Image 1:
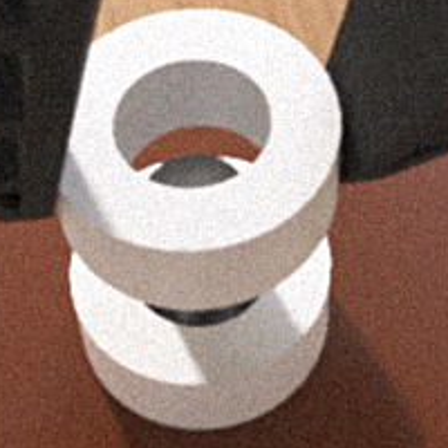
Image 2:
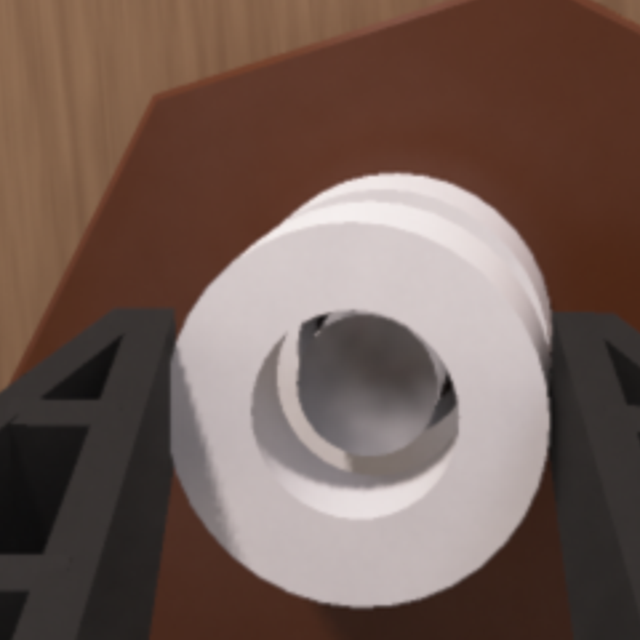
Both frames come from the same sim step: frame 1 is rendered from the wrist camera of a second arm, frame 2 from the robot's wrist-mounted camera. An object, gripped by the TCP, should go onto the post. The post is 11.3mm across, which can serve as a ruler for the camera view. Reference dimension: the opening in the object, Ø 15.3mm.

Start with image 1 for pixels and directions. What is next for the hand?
It's lined up and straight, so guide it straight on.
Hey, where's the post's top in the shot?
(194, 199)
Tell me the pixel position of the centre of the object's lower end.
(198, 186)
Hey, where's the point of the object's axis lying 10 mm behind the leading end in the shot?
(193, 128)
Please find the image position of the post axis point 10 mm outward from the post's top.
(189, 142)
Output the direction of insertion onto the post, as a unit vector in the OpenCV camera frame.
[-0.01, 0.65, 0.76]
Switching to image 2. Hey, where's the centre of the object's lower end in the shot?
(372, 379)
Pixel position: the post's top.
(366, 385)
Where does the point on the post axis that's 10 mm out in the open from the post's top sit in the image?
(350, 416)
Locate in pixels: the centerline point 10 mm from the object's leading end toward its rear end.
(356, 410)
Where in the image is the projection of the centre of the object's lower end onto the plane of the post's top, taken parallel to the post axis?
(374, 376)
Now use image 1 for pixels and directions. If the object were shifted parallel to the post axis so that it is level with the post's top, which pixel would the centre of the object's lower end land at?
(199, 192)
